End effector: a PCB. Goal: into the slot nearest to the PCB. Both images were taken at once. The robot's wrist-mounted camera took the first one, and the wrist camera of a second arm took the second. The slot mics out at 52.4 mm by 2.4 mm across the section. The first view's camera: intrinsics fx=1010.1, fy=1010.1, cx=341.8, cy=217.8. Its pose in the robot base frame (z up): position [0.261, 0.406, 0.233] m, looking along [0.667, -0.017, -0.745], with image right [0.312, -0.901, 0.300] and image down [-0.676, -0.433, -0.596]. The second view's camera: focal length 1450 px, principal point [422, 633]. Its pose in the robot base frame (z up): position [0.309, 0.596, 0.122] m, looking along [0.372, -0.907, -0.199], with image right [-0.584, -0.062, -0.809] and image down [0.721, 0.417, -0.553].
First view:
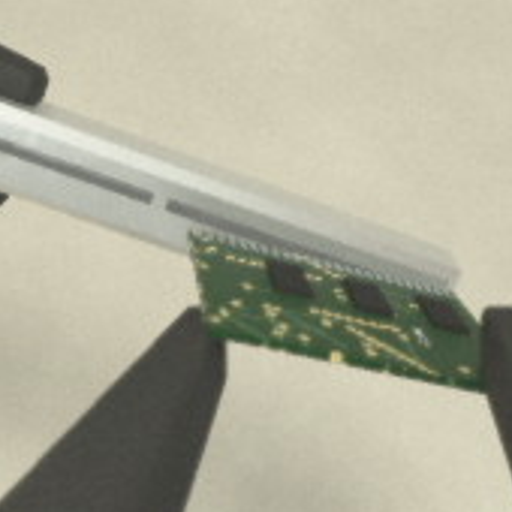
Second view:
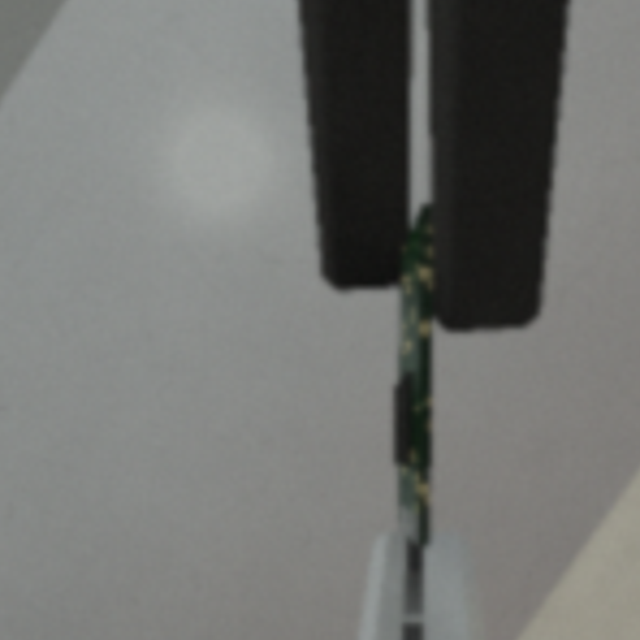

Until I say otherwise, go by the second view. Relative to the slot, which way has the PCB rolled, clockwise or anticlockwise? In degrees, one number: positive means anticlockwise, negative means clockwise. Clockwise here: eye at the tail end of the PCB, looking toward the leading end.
+4
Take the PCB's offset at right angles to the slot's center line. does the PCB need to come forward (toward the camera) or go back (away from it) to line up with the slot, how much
forward, 4.3 mm
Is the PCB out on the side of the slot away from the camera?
Yes
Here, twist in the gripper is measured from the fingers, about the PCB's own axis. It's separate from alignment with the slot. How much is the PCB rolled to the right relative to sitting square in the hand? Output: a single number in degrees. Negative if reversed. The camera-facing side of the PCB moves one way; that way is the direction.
-19
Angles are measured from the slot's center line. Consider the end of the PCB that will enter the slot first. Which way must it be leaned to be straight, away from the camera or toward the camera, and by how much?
Away from the camera, 9°
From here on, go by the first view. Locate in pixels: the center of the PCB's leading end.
[325, 264]
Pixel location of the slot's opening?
[301, 252]
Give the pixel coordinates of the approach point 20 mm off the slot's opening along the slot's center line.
[305, 287]
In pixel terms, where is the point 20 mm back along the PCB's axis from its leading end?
[348, 308]
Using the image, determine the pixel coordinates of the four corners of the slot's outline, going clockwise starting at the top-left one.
[168, 198], [432, 292], [427, 304], [164, 210]
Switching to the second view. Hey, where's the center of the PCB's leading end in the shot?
[411, 536]
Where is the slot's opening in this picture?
[414, 570]
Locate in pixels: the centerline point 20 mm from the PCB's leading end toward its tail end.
[412, 394]
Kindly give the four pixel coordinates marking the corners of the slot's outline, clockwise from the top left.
[407, 533], [422, 533], [423, 617], [403, 617]
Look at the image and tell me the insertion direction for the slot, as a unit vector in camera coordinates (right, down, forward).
[0.00, 0.96, 0.26]
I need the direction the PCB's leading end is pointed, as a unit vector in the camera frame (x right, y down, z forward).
[-0.01, 0.99, 0.12]
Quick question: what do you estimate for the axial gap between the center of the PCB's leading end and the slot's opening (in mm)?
4.0
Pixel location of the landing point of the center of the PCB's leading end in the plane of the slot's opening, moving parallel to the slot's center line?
[411, 563]
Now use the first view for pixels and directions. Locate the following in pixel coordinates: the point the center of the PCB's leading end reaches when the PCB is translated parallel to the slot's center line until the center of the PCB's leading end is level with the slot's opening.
[323, 258]
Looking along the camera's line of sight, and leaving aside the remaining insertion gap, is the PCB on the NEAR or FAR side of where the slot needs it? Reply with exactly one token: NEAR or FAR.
FAR
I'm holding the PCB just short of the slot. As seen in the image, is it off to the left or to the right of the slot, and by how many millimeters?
To the right, 3.9 mm
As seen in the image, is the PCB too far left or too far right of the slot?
Too far right
